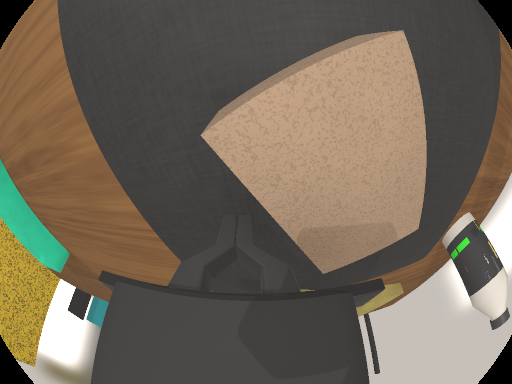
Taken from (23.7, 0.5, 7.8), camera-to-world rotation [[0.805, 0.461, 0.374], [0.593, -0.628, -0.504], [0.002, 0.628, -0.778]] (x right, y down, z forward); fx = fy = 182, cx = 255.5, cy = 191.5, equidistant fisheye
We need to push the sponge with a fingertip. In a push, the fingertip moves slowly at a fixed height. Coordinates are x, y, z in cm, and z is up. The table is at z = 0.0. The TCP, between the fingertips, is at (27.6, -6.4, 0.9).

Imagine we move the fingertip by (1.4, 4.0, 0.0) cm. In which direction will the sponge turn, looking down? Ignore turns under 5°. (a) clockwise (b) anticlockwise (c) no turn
c

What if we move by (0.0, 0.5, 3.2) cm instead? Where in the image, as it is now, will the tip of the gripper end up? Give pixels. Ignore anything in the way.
(241, 271)

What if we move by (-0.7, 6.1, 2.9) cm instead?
(333, 174)
